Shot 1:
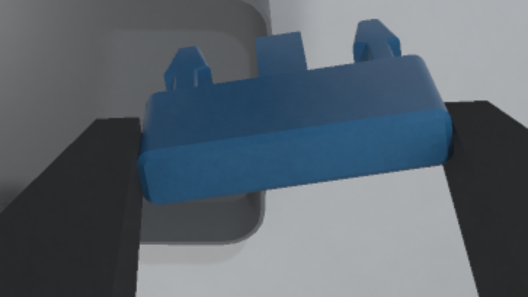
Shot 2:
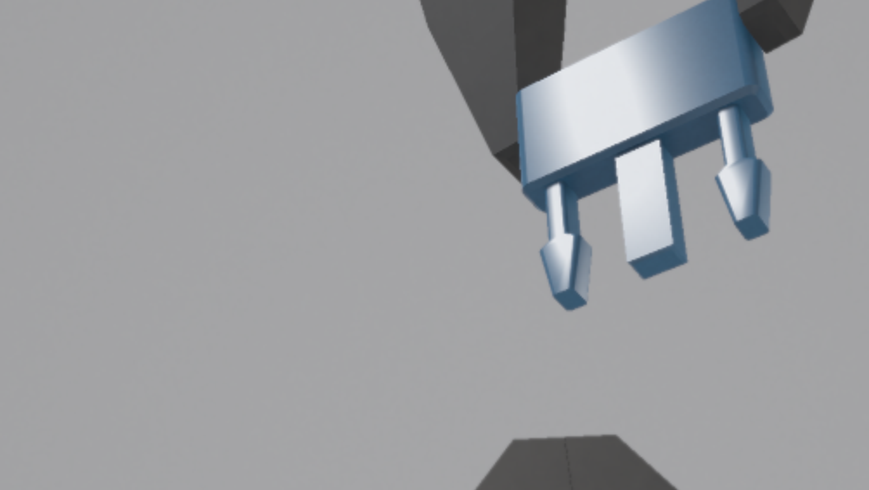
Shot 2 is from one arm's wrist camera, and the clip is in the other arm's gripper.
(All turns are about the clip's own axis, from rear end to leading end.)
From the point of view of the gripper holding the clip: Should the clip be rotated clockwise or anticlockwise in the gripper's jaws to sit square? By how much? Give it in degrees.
Clockwise, 6°

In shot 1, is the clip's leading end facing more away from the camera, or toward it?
Away

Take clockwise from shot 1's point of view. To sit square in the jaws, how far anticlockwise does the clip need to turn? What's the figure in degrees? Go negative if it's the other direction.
-6

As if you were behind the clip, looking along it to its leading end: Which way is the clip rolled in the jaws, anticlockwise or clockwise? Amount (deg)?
Anticlockwise, 6°
